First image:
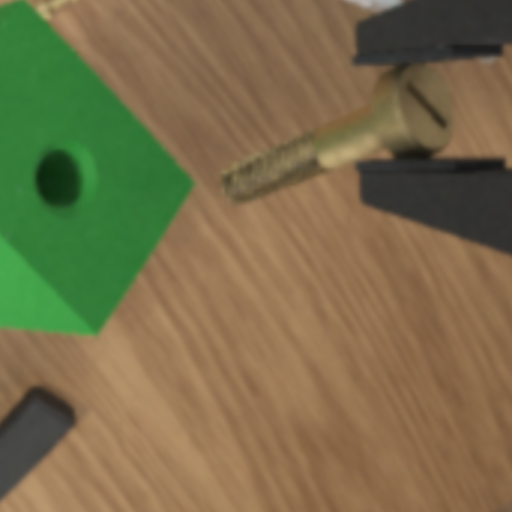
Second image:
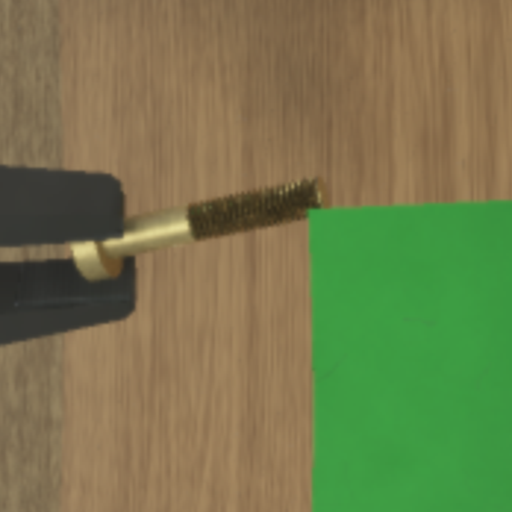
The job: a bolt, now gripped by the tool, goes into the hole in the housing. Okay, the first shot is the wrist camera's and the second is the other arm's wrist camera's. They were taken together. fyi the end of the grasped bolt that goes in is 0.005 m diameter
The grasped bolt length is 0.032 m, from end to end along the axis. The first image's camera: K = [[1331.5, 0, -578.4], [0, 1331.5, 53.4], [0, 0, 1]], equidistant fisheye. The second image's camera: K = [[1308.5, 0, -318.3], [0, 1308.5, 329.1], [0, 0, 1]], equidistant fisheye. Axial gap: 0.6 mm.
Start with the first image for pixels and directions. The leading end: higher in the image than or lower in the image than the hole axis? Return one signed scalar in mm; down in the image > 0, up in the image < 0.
2.5
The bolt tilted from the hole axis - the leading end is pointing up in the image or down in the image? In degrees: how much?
Down, 10°
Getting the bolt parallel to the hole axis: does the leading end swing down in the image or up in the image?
Up
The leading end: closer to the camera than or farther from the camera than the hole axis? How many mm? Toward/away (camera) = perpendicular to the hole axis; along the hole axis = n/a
Farther, 24.3 mm
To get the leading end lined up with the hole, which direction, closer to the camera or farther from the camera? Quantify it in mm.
Closer, 24.3 mm
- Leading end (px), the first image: (235, 185)
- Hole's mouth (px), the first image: (65, 178)
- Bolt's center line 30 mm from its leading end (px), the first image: (411, 112)
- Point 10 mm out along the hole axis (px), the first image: (118, 173)
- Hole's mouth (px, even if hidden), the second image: (322, 358)
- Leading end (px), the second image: (324, 195)
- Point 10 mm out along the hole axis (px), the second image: (231, 359)
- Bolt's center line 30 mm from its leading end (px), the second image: (99, 242)
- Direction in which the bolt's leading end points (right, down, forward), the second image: [0.75, -0.16, -0.65]
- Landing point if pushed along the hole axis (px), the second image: (328, 195)
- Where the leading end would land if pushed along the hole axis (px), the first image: (232, 185)
